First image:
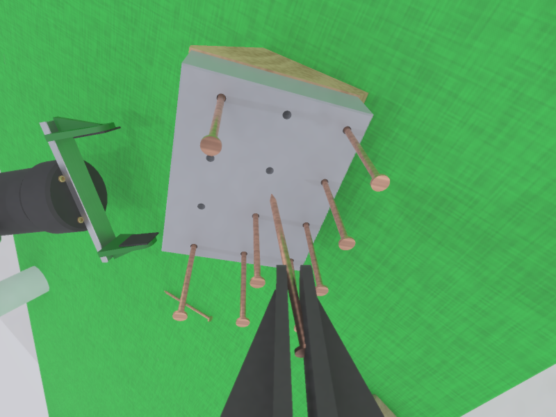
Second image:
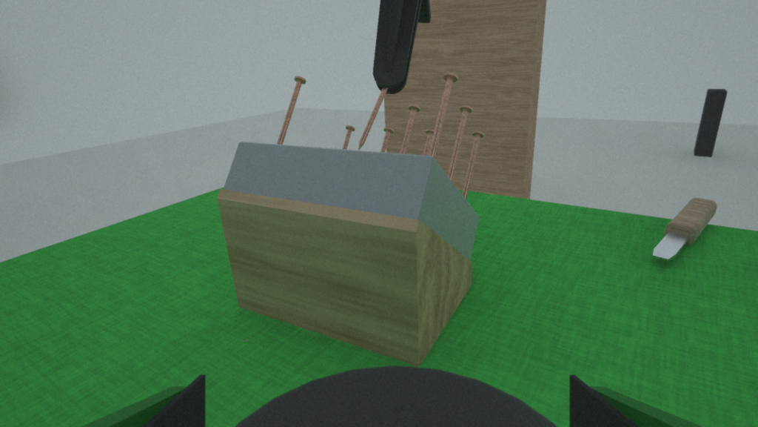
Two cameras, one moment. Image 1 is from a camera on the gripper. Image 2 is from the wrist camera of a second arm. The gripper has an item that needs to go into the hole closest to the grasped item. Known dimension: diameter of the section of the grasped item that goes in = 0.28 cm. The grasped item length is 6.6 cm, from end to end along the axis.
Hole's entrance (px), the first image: [269, 170]
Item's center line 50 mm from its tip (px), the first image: [294, 298]
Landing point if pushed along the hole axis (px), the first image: [269, 172]
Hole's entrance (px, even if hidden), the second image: [348, 180]
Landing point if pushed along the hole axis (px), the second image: [349, 180]
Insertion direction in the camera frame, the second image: [-0.25, 0.95, -0.19]

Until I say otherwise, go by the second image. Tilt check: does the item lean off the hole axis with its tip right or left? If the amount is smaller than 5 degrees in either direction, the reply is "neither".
Left

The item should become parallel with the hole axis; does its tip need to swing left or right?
Right

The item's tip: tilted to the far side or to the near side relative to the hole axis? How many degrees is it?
Near side, 3 degrees

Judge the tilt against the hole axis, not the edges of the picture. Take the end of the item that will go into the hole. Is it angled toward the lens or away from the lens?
Toward the lens
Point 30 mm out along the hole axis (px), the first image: [273, 209]
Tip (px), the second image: [358, 149]
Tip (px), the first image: [271, 194]
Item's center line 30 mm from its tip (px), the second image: [378, 103]
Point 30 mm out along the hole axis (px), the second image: [362, 129]
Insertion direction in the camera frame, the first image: [-0.07, -0.58, 0.81]
